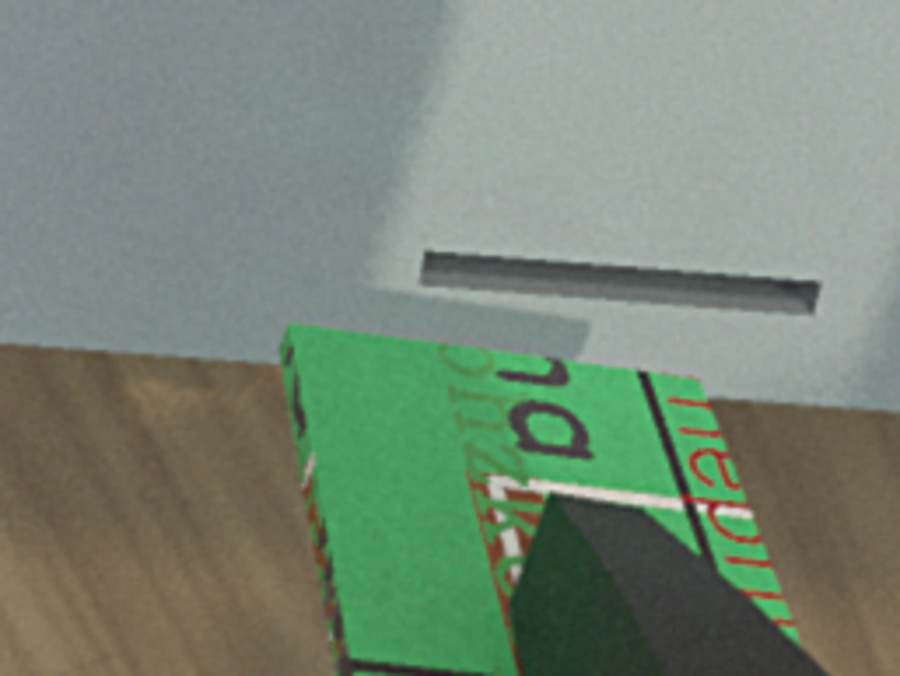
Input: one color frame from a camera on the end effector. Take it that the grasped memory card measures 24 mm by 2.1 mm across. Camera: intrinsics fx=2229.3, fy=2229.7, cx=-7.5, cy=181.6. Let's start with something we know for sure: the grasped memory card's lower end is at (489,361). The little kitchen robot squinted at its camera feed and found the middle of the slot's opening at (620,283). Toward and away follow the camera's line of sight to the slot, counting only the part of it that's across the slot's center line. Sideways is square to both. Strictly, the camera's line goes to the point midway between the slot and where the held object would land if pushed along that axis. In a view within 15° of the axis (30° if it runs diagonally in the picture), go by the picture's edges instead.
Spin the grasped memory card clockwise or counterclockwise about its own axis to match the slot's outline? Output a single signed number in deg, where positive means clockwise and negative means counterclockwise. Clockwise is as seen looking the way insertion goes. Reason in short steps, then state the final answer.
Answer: Across its leading end, its midline runs from (283,334) to (690,388)
Matched to the slot, that would run from (277,351) to (698,371)
So it's rolled about 7° clockwise
Answer: -7
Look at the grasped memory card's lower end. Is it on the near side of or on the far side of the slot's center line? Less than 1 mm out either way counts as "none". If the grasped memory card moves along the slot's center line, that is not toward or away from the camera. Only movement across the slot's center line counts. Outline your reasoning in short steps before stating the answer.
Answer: Leading end at (489,361), slot at (620,283)
Gap along the axis ≈ 11.2 mm
Pushed straight in, it lands at (453,268)
Its miss has a component of 78.6 px to the near side
Scale that way ≈ 14.36 px/mm
Offset = 78.6 / 14.36 = 5.5 mm
Answer: near side
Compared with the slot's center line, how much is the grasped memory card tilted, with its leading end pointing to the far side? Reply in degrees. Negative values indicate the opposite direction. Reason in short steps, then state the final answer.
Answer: Leading end at (489,361)
10 mm back along its center line: (526,494)
If it were straight, that would be at (526,458)
The difference has a component of 35.9 px to the far side
At about 16.09 px/mm, that's 35.9 / 16.09 = 2.2 mm
Its back end leans asin(2.2 / 10) = 13° that way, so its leading end points to the near side
Answer: -13
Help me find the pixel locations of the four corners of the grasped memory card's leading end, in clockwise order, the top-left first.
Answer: (288,320), (698,375), (683,402), (277,347)
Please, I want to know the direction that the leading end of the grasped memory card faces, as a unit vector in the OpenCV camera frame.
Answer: [-0.02, -0.63, 0.78]
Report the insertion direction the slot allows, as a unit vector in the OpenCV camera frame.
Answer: [0.01, -0.43, 0.90]
